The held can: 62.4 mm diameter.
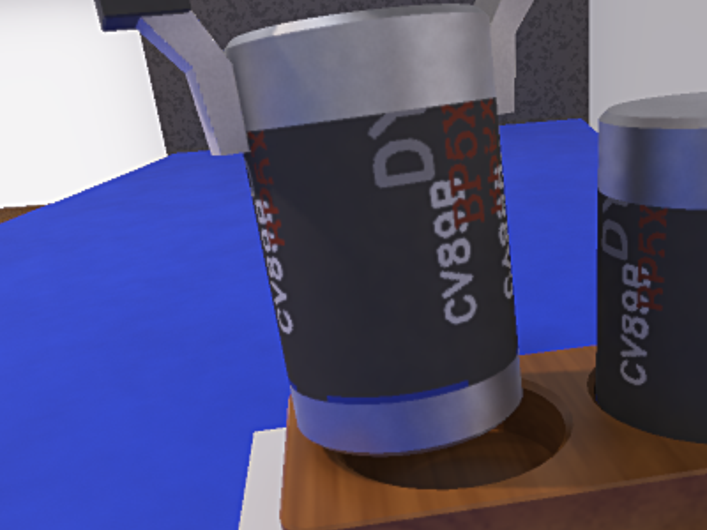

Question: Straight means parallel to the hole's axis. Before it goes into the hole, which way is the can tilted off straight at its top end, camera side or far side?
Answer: Far side

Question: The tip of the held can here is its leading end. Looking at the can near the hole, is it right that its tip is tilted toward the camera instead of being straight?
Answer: Yes
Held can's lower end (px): (410, 407)
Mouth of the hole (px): (450, 421)
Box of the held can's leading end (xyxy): [306, 369, 514, 456]
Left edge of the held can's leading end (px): (306, 420)
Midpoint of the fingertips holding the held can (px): (369, 132)
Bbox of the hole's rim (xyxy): [338, 373, 565, 484]
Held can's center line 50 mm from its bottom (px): (384, 228)
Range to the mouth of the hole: 20.8 cm
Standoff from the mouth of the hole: 5.6 mm
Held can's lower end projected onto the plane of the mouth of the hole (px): (411, 425)
